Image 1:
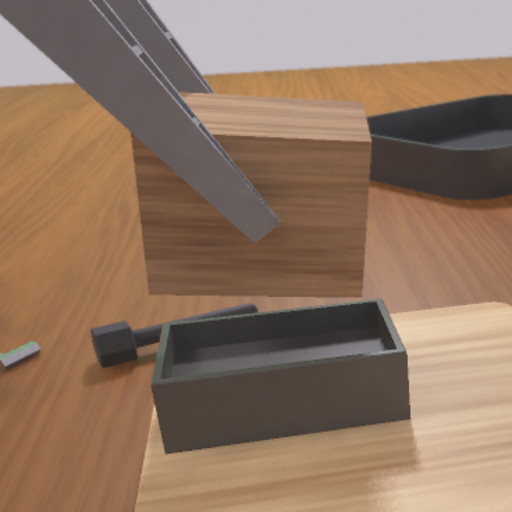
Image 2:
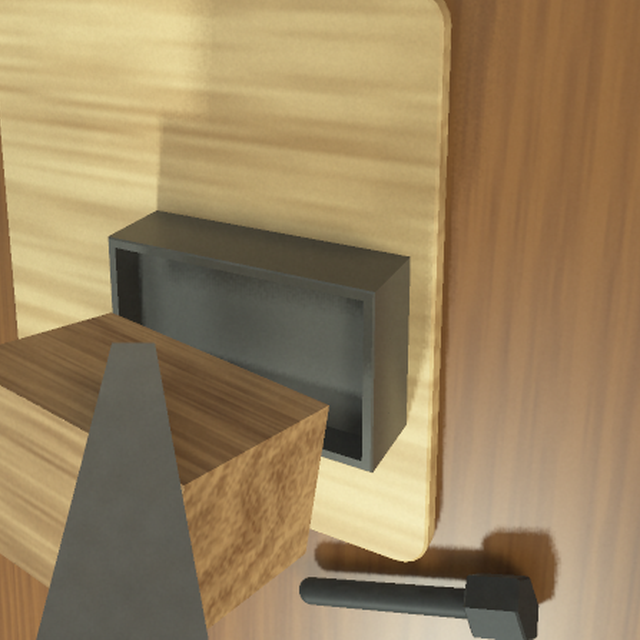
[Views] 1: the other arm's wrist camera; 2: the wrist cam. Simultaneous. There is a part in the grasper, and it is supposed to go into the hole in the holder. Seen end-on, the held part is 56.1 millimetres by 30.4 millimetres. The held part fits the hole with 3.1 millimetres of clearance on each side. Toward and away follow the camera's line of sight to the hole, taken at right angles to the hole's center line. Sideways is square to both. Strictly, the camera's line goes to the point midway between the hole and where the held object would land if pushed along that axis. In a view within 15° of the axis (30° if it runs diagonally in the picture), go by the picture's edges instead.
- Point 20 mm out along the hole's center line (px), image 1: (269, 270)
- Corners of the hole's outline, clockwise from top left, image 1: (170, 325), (376, 301), (397, 349), (160, 379)
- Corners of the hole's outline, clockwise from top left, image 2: (115, 247), (363, 301), (361, 461), (122, 386)
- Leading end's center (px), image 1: (259, 269)
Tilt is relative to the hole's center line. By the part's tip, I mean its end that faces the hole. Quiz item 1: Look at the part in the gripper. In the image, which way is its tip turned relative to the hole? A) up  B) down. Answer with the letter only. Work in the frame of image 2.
B
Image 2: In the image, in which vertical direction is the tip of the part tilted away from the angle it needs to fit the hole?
Down
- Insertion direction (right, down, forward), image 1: [0.04, 0.90, 0.43]
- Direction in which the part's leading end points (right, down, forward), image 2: [0.62, -0.03, 0.78]
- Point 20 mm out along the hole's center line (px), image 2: (183, 389)
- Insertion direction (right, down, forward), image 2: [0.54, -0.22, 0.81]
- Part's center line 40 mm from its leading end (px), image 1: (256, 131)
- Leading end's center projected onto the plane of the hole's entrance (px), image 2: (242, 384)
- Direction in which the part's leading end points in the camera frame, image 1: [-0.10, 0.82, 0.56]
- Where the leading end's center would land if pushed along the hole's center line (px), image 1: (267, 326)
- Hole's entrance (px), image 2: (231, 348)
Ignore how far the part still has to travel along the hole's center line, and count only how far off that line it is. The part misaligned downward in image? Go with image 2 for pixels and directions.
Yes
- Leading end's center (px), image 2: (201, 423)
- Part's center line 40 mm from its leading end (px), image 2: (63, 489)
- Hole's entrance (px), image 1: (278, 336)
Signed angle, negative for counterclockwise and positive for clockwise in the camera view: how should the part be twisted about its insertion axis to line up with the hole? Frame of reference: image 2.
-4°
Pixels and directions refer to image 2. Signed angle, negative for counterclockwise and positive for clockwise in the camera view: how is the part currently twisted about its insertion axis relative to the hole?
4°
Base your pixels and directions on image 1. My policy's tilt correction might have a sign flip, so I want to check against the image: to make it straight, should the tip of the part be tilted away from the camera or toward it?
The tip should be tilted toward the camera.
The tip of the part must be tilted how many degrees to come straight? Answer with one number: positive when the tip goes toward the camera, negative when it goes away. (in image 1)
+10°
